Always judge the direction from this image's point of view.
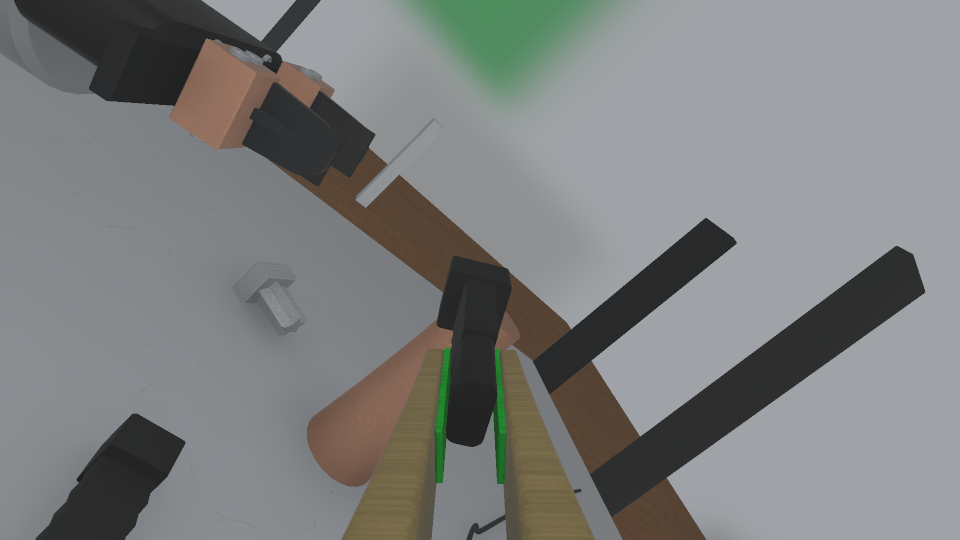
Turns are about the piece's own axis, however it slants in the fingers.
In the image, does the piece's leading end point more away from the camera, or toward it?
away
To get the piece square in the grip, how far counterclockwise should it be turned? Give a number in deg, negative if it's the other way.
13.6
